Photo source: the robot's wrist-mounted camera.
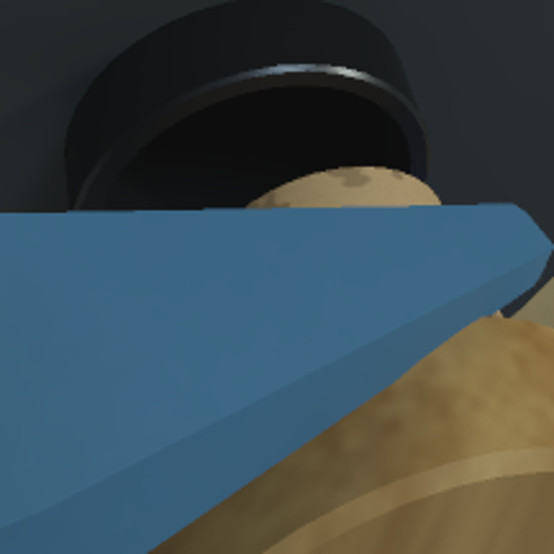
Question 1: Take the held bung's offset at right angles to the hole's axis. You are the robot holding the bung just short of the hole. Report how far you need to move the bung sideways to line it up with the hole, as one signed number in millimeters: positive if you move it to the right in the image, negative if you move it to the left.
-4 mm
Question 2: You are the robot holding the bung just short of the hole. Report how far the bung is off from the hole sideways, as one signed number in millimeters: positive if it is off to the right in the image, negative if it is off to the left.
+4 mm
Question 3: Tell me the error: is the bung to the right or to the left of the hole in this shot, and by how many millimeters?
To the right, 4 millimeters
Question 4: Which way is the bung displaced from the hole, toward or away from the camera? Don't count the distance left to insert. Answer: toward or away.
away
